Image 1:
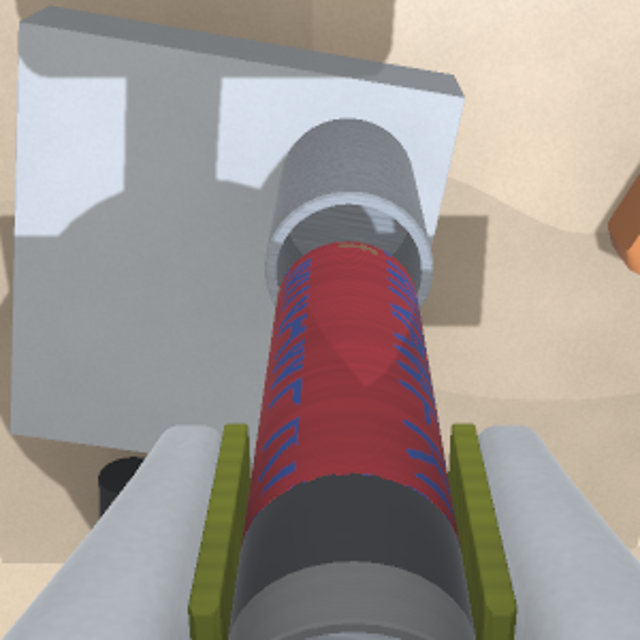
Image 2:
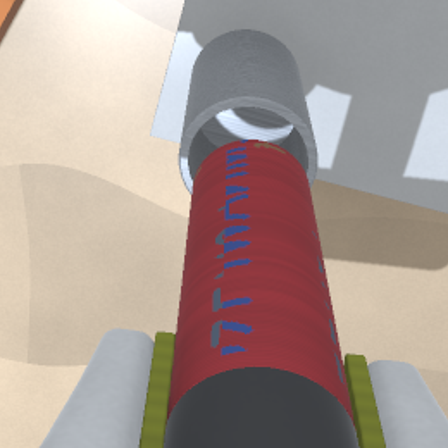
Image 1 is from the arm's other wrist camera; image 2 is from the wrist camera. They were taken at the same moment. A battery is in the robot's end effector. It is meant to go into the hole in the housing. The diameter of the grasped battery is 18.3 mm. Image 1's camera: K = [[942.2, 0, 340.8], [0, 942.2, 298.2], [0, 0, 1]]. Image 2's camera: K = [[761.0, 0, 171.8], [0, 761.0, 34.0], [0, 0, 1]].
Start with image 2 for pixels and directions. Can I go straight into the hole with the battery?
Yes. It's lined up and straight, so push it straight in.
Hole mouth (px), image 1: (349, 273)
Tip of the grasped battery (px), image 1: (347, 305)
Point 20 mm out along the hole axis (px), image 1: (350, 340)
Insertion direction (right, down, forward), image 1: [0.00, -0.43, 0.90]
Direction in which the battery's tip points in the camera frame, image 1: [0.00, -0.43, 0.90]
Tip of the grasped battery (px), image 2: (250, 191)
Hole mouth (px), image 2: (247, 162)
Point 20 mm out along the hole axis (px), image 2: (249, 225)
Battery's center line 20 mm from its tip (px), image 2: (253, 266)
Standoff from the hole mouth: 10.2 mm
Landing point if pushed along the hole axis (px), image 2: (249, 162)
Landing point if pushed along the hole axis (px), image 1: (346, 273)
